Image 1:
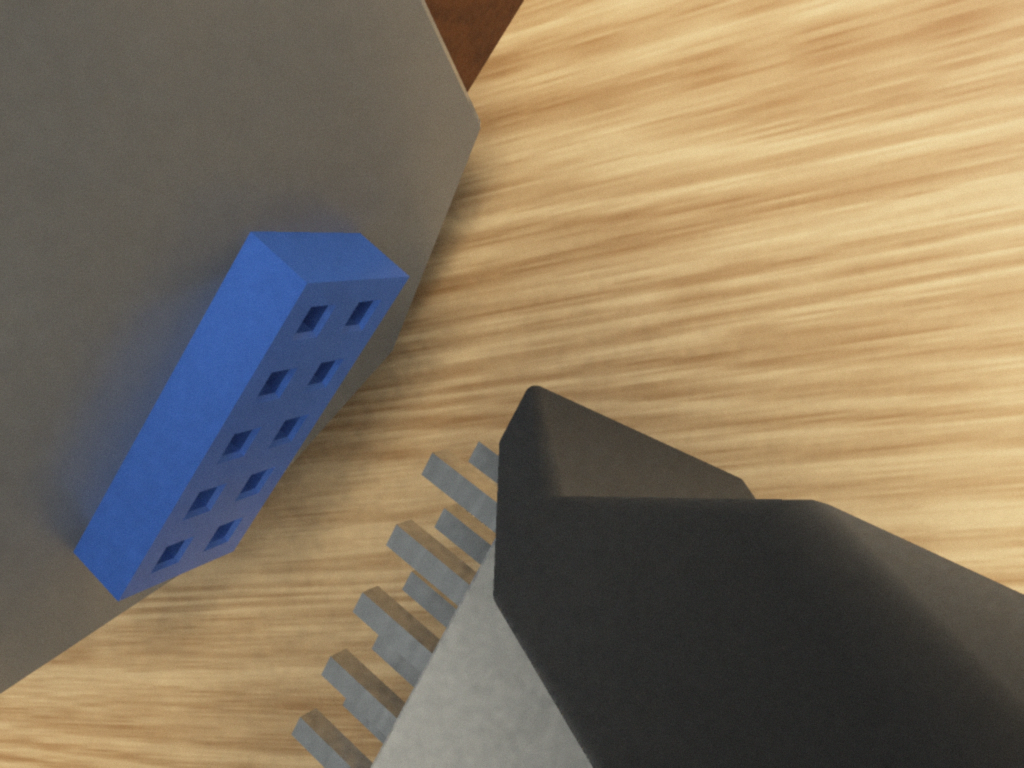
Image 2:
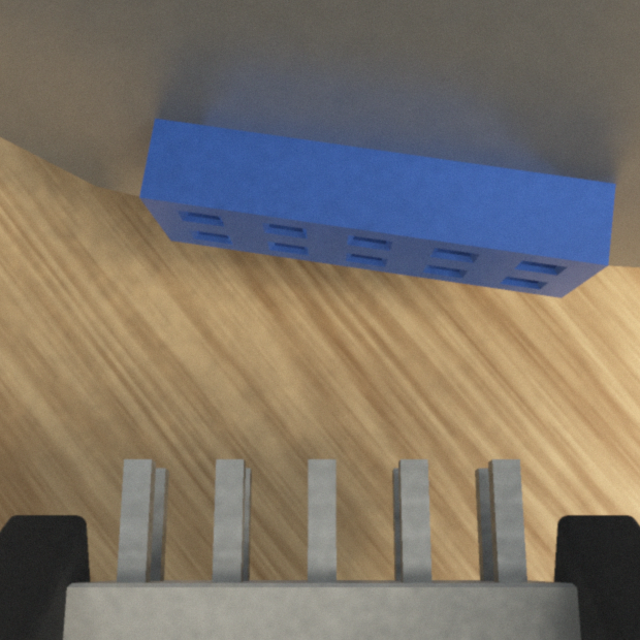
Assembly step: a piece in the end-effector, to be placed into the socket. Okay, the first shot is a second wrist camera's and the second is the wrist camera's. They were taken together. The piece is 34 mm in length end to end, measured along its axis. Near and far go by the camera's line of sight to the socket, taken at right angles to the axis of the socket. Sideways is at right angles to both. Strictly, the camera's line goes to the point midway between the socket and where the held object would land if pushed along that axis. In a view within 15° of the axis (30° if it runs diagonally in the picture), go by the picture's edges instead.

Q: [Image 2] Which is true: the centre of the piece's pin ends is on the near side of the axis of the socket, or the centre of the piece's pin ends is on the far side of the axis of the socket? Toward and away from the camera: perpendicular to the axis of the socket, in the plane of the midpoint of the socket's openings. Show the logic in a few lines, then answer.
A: Image 2: leading end at (322, 465), socket at (367, 251)
Image 1: leading end at (390, 587), socket at (264, 438)
Let g be the gap along the axis, d the offset away from image 2's camera, and s the offset to the right in image 2
s ≈ -1.4 mm
In image 2 it looks 20.0 mm out along the axis: 0.98 g + 0.21 d = 20.0
In image 1 it looks 1.8 mm across the axis (down is positive): -0.57 d - 0.82 s = 1.8
Solving: g = 20.7 mm, d = -1.1 mm
So: near side
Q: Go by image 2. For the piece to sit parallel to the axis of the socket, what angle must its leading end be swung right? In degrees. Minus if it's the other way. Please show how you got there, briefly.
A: Leading end at (322, 465)
10 mm back along its center line: (322, 580)
If it were straight, that would be at (305, 578)
The difference has a component of 16.8 px right
At about 11.22 px/mm, that's 16.8 / 11.22 = 1.5 mm
Its back end leans asin(1.5 / 10) = 9° that way, so its leading end points left
So: 9
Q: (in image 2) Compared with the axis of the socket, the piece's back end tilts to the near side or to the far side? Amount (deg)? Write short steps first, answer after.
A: Leading end at (322, 465)
10 mm back along its center line: (322, 580)
If it were straight, that would be at (305, 578)
The difference has a component of 1.4 px to the near side
At about 1.36 px/mm, that's 1.4 / 1.36 = 1.0 mm
Its back end leans asin(1.0 / 10) = 6° that way, so its leading end points to the far side
So: near side, 6°
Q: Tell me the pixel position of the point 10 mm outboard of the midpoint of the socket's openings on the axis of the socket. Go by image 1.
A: (329, 502)
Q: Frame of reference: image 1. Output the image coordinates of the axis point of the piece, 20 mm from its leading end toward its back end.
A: (545, 722)
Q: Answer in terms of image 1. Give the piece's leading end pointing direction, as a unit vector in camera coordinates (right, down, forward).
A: [-0.76, -0.53, 0.38]
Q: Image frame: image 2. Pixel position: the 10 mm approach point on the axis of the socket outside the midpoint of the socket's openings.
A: (353, 353)
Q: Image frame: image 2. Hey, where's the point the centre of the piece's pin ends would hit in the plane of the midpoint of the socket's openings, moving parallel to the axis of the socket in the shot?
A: (354, 247)
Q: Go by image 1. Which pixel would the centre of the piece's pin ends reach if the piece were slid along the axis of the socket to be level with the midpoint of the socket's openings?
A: (251, 449)
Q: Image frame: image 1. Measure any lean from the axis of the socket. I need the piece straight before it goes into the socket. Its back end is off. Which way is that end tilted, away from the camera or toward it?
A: Toward the camera.
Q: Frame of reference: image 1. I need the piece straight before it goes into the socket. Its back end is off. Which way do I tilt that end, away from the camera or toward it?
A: Away from the camera.
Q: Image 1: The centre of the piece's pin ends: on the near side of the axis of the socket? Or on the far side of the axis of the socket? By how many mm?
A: near side, 0.2 mm
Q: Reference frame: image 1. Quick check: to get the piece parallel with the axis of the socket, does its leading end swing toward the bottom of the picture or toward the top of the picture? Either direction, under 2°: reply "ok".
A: up
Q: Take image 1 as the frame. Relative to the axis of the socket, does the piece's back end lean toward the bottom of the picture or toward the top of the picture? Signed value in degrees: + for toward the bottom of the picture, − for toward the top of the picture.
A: -4
